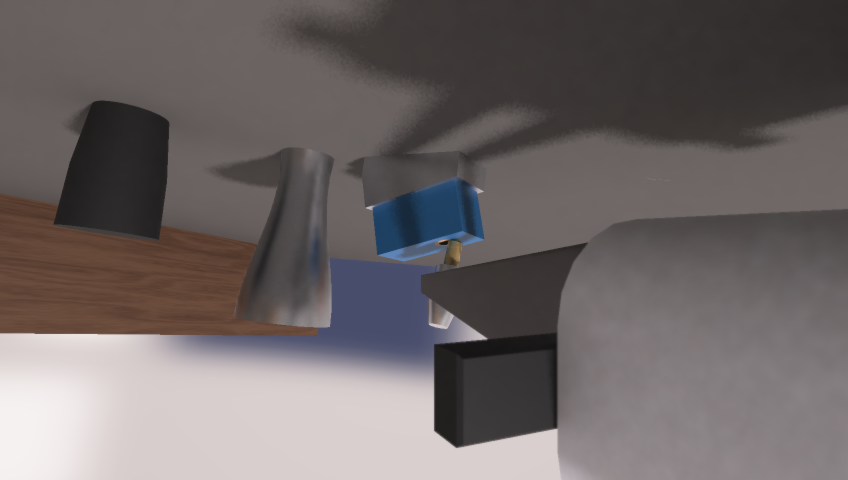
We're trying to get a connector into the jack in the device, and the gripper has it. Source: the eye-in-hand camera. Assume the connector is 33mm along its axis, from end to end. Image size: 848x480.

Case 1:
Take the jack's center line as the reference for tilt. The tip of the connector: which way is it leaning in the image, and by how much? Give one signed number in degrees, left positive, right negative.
-19°
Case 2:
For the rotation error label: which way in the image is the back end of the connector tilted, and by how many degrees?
Left, 19°
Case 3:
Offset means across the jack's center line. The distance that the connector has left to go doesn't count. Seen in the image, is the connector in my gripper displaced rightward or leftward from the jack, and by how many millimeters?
Rightward, 3 mm
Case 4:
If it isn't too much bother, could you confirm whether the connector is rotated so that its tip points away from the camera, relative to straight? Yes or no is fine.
Yes
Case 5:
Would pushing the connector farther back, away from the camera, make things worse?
No
